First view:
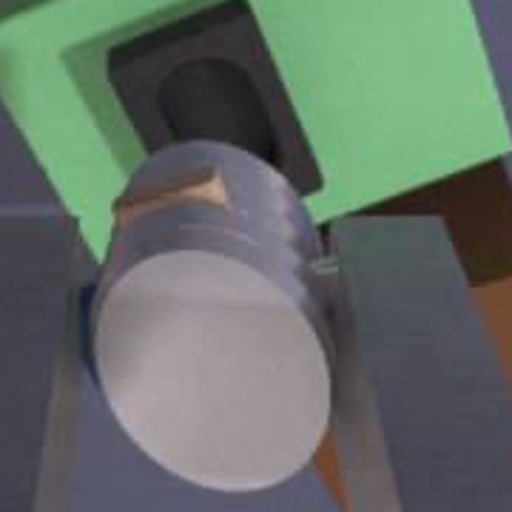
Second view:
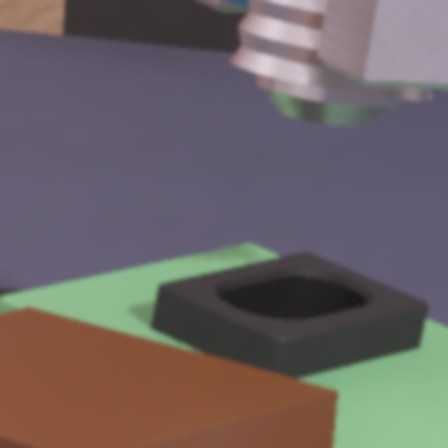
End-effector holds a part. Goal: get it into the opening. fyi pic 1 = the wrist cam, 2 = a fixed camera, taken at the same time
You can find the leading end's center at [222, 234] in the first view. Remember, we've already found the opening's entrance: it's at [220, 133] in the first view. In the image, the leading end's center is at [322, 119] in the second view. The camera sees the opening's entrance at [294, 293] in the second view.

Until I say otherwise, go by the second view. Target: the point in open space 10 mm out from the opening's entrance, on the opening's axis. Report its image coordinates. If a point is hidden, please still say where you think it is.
[306, 233]

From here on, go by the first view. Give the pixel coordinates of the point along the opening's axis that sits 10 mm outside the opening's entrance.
[227, 166]

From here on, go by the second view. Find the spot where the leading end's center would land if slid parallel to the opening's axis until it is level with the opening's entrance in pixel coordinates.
[288, 287]

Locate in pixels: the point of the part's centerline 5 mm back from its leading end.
[329, 87]

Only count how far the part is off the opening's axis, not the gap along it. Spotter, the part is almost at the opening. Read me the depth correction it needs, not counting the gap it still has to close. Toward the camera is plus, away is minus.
+2 mm

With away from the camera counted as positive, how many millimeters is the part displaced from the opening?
2 mm

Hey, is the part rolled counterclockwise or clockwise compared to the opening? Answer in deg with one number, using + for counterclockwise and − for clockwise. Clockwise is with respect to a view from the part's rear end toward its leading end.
-2

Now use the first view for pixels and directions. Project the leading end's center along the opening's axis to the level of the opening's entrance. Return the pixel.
[204, 131]

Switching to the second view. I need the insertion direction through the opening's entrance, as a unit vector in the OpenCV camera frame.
[-0.11, 0.93, 0.35]

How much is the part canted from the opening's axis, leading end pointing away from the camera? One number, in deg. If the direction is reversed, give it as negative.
-11

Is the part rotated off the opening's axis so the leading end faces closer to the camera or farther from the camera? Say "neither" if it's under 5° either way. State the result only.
Closer

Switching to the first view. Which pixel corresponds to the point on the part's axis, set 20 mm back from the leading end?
[216, 319]

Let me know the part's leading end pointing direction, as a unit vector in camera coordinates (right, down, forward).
[0.07, -0.34, 0.94]

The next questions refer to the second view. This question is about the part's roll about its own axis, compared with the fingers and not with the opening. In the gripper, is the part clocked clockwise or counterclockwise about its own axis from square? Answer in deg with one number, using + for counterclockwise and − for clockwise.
21

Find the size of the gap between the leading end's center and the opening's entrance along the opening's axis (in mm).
28

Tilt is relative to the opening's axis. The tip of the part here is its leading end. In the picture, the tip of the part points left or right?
left

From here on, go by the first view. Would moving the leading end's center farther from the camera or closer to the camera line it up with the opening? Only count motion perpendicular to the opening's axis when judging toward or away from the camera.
Farther

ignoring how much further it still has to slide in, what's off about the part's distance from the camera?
it's too close
